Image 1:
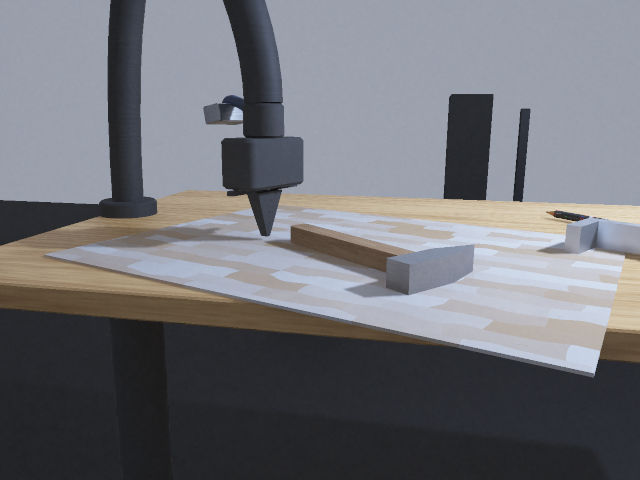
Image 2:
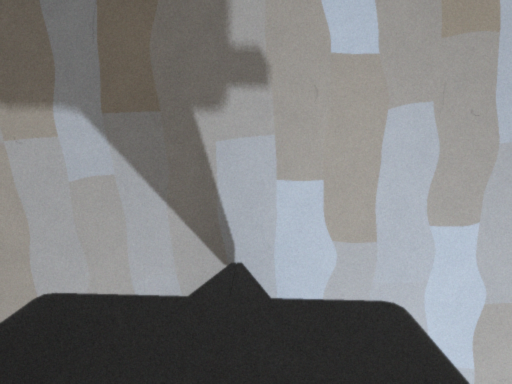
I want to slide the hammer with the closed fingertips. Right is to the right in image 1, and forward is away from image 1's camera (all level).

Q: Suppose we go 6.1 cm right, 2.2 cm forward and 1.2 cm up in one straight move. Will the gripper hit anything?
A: No
